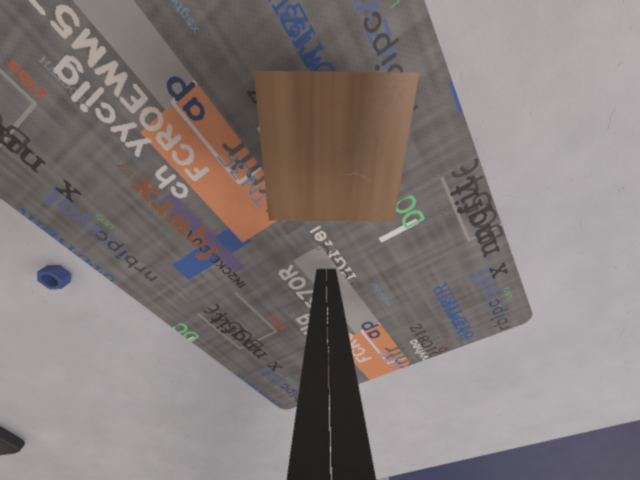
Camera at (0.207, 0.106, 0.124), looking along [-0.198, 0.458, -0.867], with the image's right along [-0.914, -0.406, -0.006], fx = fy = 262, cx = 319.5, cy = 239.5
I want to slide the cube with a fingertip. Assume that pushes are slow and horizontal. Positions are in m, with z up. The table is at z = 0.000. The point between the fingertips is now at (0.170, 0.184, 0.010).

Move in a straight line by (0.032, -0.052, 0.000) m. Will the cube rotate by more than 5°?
Yes.
